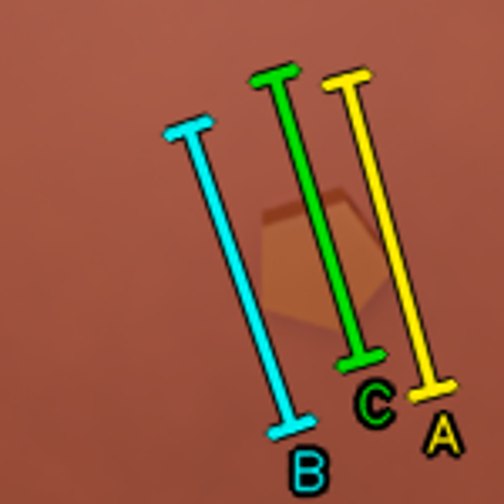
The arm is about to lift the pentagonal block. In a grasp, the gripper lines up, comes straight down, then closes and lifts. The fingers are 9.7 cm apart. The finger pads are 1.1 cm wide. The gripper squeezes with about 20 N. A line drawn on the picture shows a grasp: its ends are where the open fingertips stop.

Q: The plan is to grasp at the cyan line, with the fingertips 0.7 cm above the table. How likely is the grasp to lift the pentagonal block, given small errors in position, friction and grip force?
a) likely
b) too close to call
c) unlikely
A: c
